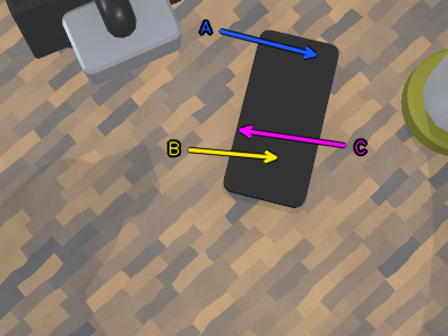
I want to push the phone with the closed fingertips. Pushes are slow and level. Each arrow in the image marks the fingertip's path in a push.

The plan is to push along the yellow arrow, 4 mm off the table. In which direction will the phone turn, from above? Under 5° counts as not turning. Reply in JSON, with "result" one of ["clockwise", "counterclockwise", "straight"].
{"result": "counterclockwise"}

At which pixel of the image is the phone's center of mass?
(281, 117)

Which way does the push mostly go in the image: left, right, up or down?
right

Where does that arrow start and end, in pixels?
From (189, 149) to (275, 157)
